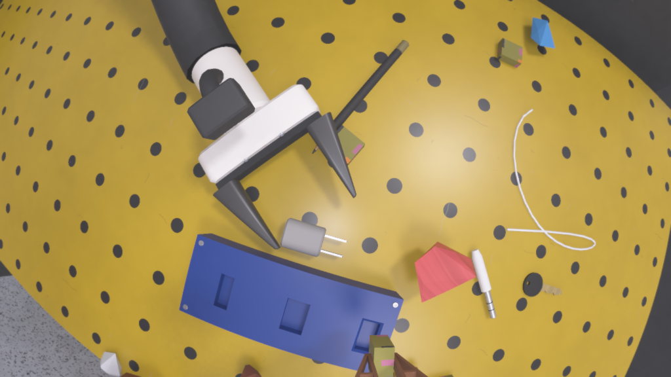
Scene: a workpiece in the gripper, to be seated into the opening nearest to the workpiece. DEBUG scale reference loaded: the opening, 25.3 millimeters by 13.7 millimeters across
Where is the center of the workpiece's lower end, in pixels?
(377, 351)
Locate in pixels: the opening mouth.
(367, 337)
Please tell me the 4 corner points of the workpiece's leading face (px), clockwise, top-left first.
(369, 335), (387, 334), (386, 367), (368, 368)
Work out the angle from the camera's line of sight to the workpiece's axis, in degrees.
21 degrees
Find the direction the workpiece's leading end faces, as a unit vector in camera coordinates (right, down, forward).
[0.00, 0.18, 0.98]
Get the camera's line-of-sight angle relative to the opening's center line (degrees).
22 degrees
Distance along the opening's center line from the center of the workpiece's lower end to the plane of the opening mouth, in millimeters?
51.4 mm
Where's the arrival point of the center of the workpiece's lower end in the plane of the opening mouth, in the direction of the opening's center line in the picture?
(369, 326)
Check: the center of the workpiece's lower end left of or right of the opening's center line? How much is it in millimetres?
right, 3.7 mm
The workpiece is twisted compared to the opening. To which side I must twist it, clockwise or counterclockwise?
Clockwise
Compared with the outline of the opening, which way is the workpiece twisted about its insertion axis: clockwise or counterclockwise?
It's twisted counterclockwise.
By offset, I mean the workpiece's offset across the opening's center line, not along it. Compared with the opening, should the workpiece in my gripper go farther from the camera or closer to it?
It should go farther from the camera.
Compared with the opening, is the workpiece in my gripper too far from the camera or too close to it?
It's too close to the camera.
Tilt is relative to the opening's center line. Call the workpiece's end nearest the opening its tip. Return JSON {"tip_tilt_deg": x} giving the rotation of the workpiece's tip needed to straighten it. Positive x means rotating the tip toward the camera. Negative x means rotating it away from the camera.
{"tip_tilt_deg": 4}
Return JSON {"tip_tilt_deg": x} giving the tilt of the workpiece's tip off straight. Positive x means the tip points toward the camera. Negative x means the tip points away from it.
{"tip_tilt_deg": -4}
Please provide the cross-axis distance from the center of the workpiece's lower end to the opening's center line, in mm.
9.3 mm
